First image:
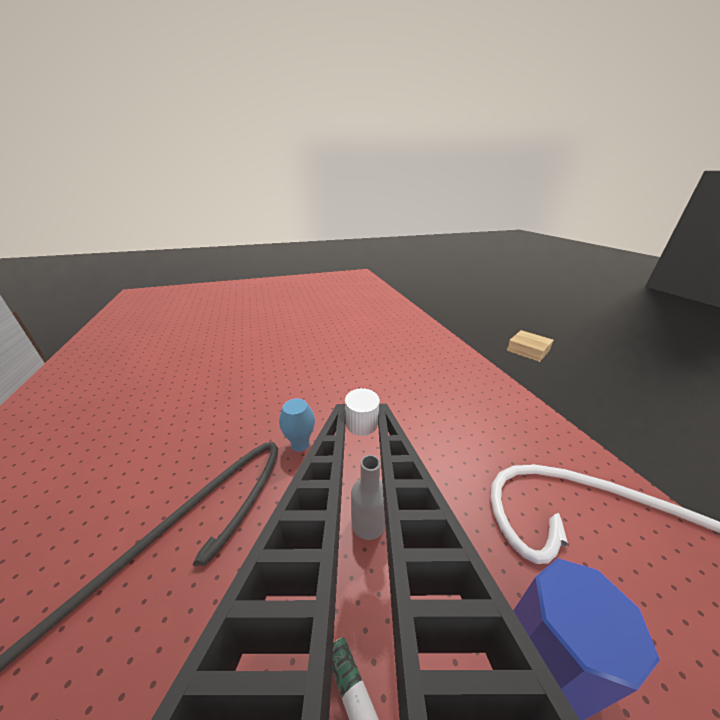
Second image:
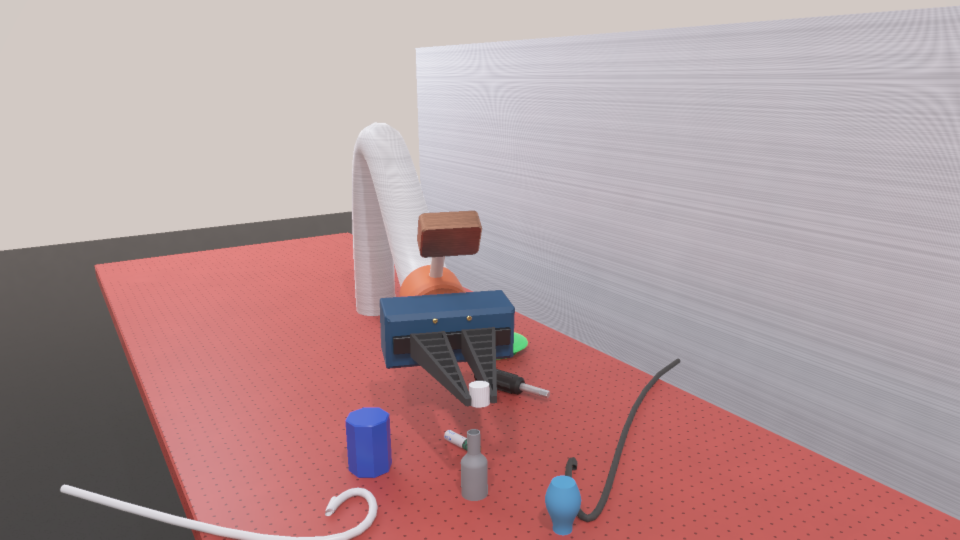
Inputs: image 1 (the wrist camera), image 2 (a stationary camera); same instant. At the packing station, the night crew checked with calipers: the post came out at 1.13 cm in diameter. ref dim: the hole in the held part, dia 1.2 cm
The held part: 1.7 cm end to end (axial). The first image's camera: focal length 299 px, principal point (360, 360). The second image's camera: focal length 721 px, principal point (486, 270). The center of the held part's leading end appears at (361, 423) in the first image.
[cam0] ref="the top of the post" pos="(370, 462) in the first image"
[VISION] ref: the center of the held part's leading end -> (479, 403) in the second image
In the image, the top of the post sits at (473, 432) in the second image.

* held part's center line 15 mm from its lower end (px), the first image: (362, 402)
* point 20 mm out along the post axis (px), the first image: (371, 437)
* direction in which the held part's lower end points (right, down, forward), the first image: [-0.02, 0.81, 0.58]
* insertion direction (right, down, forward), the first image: [0.00, 0.85, 0.52]
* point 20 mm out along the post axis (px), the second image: (473, 410)
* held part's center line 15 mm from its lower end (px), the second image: (479, 386)
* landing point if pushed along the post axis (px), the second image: (480, 432)
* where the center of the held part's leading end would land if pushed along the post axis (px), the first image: (361, 458)

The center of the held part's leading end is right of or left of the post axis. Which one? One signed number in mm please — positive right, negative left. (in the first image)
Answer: -5.3

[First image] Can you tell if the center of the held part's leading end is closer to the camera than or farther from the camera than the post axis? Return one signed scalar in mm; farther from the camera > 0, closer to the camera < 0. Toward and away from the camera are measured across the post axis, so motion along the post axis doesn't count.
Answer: 2.5

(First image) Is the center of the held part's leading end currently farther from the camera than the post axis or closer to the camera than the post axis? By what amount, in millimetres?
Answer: farther, 2.5 mm

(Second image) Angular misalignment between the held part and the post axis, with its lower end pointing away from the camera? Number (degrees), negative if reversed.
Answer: -4
